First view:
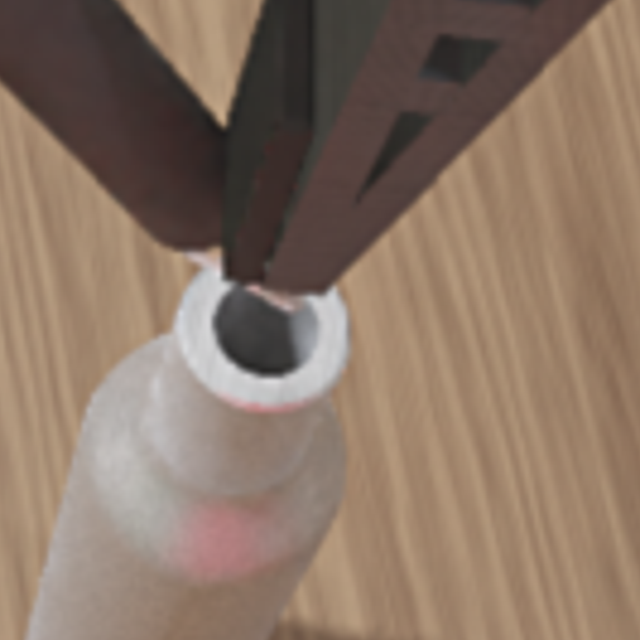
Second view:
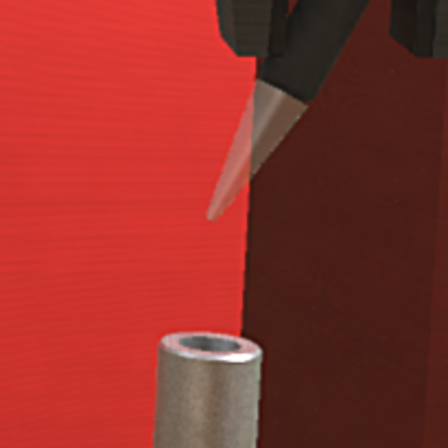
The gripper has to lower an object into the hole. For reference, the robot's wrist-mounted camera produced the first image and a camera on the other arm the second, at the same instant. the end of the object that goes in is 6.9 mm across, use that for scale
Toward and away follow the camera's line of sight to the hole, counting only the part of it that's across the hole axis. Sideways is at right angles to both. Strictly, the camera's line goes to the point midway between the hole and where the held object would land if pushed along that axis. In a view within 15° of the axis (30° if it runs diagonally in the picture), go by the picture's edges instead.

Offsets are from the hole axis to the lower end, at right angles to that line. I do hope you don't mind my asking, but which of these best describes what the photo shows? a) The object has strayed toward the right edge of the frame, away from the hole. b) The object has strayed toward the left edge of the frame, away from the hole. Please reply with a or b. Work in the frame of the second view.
b

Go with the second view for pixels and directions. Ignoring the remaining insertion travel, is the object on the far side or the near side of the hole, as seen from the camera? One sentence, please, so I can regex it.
It is on the far side.

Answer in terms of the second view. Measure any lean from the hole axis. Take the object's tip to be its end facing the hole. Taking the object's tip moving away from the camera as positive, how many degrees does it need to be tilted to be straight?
8°

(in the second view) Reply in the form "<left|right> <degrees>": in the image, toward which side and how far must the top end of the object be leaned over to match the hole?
left 26

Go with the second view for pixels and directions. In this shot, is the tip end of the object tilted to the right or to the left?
It's tilted to the left.
